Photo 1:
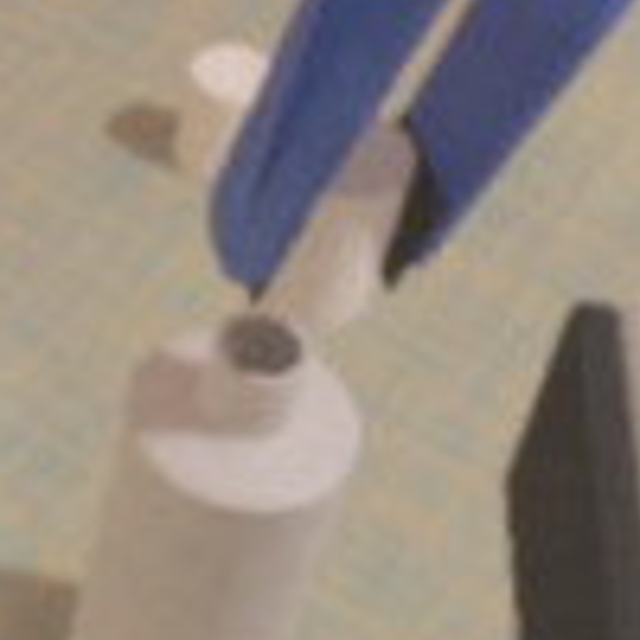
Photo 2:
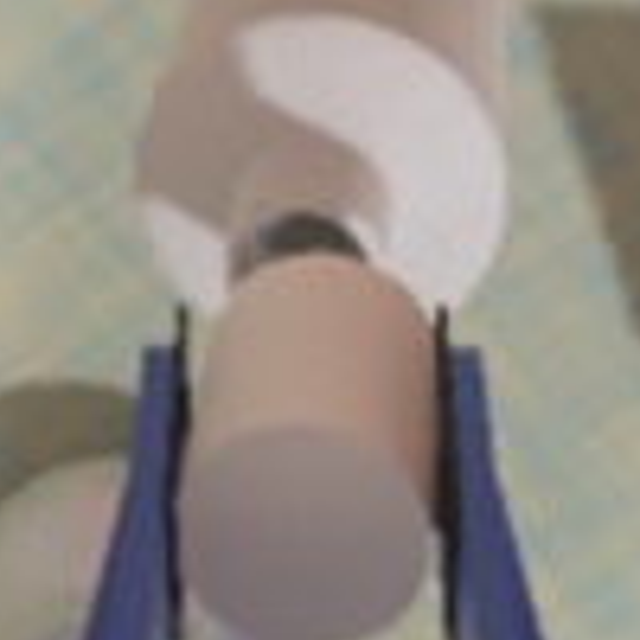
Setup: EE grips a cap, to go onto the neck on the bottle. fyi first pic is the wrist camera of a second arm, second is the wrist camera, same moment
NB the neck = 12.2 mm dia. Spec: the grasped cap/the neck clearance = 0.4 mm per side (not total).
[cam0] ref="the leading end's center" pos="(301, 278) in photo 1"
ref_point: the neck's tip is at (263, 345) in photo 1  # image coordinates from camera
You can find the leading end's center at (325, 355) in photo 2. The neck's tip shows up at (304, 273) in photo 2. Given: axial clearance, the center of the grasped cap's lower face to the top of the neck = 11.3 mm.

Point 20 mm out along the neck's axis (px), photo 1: (298, 229)
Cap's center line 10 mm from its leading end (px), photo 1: (320, 218)
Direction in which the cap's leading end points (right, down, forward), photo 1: [-0.07, 0.67, 0.74]
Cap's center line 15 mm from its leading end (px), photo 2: (308, 482)
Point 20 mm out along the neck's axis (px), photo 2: (280, 426)
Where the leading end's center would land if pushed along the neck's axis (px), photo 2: (336, 273)
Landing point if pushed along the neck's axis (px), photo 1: (281, 342)

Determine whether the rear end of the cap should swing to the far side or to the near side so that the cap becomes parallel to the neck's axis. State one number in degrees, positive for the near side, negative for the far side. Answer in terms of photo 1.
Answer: 0

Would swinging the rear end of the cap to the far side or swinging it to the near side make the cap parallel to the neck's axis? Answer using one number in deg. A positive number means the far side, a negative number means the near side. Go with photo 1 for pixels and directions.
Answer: 0

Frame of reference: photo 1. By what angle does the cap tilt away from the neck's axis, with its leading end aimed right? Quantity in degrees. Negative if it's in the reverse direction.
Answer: 0

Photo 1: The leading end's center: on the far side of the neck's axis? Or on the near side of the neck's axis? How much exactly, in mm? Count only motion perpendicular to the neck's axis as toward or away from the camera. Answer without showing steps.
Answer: 1.4 mm to the far side

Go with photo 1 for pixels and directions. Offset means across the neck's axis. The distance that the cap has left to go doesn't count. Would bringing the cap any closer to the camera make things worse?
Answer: No

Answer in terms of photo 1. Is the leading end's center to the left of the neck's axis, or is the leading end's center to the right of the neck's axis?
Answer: Right

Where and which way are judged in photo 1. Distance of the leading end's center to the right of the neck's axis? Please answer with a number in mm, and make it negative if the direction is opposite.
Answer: 1.9

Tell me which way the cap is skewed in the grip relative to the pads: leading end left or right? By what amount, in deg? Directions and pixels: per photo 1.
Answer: 5° right
